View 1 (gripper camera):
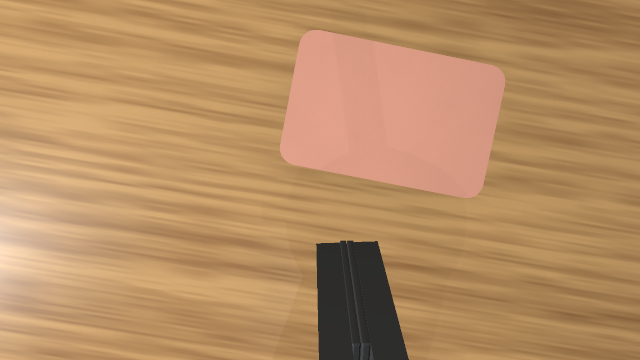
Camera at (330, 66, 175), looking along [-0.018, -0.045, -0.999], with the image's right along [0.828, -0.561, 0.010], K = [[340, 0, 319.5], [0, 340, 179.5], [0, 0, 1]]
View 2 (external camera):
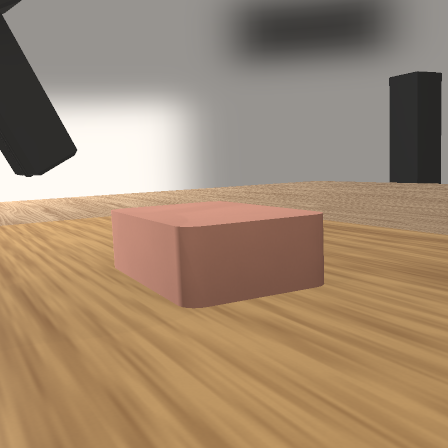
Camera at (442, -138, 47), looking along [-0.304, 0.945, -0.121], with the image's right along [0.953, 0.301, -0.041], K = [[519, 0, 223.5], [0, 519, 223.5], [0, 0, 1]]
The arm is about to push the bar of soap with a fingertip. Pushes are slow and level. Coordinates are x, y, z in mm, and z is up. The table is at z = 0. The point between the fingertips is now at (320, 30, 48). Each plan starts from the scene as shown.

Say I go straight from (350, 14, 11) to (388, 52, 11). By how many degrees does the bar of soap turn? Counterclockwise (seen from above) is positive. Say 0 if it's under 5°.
35

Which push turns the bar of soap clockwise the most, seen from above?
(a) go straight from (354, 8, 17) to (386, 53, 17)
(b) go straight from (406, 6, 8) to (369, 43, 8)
(b)

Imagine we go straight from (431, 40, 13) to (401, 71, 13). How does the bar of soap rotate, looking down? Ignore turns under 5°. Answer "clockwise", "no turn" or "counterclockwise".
counterclockwise

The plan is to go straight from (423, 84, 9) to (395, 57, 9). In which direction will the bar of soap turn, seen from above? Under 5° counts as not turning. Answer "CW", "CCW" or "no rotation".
CW

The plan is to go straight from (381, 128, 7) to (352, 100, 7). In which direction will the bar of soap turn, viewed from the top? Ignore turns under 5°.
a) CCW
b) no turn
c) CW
a

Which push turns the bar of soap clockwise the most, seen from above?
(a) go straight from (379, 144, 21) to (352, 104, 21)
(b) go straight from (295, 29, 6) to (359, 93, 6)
(b)

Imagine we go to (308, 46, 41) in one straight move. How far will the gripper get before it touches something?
All the way
